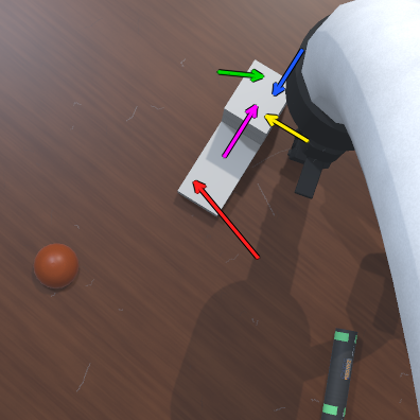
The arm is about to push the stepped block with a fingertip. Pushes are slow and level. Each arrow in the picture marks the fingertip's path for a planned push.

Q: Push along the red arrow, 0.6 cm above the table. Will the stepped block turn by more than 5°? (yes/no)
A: yes
